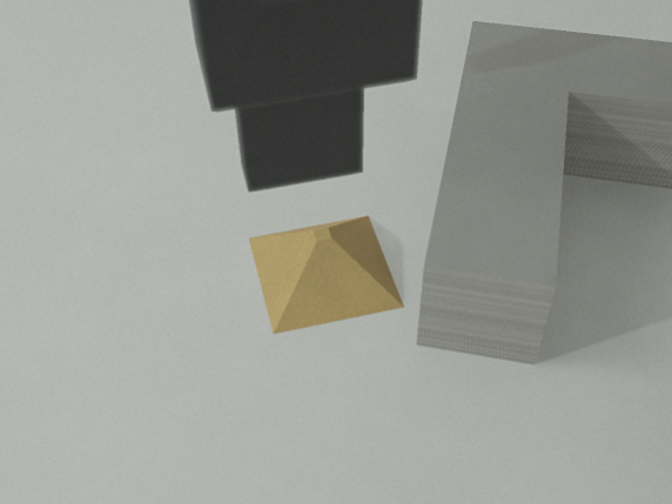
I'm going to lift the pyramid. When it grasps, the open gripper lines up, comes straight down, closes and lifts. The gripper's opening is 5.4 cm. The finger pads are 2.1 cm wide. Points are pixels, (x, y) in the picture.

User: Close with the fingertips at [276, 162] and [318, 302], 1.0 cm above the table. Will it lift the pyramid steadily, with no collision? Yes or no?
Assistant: No
